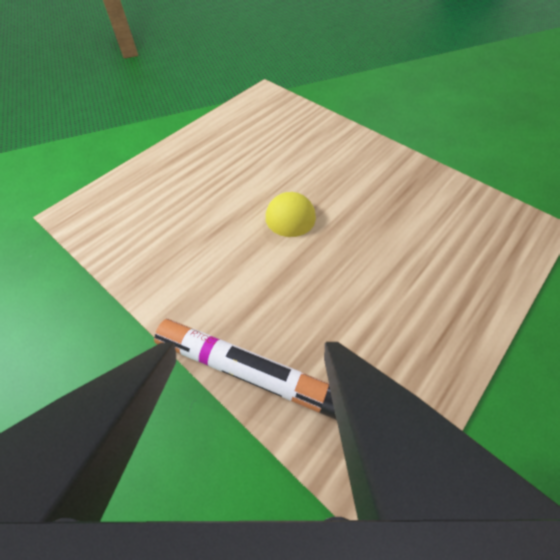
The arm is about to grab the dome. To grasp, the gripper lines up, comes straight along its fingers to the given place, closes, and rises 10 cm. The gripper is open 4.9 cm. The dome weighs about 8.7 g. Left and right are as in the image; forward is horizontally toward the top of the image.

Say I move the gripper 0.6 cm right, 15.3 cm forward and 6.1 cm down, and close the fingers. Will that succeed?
No.

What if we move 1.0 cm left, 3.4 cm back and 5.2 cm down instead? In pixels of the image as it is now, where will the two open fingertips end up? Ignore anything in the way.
[171, 478] and [292, 477]

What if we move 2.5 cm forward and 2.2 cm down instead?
[199, 312] and [314, 311]

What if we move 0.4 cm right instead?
[188, 351] and [336, 351]

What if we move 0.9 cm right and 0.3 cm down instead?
[206, 355] and [350, 354]

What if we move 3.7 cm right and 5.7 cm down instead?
[285, 394] and [389, 393]

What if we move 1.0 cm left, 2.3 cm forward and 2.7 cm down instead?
[177, 322] and [290, 321]

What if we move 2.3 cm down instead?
[191, 372] and [317, 372]

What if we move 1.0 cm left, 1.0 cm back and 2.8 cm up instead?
[98, 352] and [298, 351]
